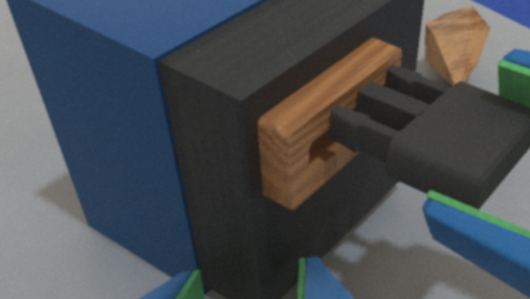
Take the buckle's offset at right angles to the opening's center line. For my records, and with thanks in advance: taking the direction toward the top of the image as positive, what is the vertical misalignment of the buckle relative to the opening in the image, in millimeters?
+7.2 mm

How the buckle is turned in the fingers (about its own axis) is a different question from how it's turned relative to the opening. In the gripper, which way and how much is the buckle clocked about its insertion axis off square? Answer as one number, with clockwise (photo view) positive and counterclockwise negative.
30.3°

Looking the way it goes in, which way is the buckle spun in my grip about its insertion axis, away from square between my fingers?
Clockwise

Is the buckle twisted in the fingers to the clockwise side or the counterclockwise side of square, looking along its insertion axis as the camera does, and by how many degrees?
the clockwise side, 30.3 degrees

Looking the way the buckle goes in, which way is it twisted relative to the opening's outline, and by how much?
Clockwise, 3.4°

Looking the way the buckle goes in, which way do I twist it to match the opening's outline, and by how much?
Counterclockwise, 3.4°
